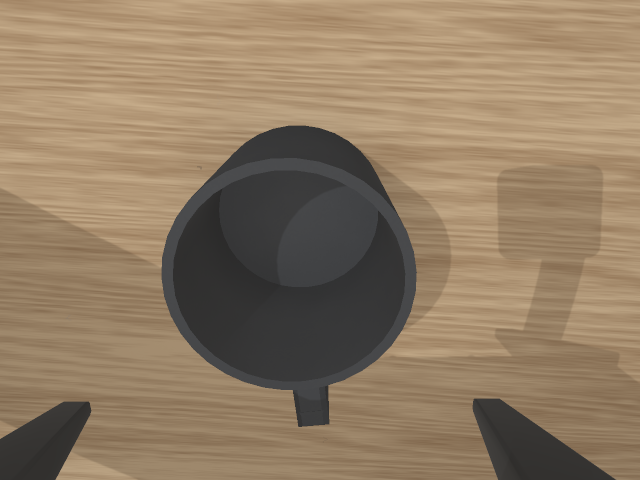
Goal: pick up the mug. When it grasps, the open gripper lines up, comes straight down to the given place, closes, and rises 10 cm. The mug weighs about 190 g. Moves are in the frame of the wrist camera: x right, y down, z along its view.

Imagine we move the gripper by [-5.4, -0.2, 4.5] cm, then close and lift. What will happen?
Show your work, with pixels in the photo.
Open fingertips: [6, 359] and [292, 357]
Their height above the table: 5.6 cm
Way in: a finger hits the mug at [302, 387].
Answer: A finger hits the mug on the way in.

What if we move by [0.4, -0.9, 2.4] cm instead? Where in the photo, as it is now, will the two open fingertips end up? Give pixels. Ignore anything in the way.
[137, 355] and [462, 352]

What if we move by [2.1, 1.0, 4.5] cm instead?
[204, 392] and [491, 390]

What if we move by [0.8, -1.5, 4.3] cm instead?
[167, 327] and [457, 324]

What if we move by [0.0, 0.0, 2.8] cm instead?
[130, 377] and [446, 375]

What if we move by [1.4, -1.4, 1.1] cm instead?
[153, 346] and [507, 344]

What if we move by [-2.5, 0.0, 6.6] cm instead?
[107, 351] and [364, 349]
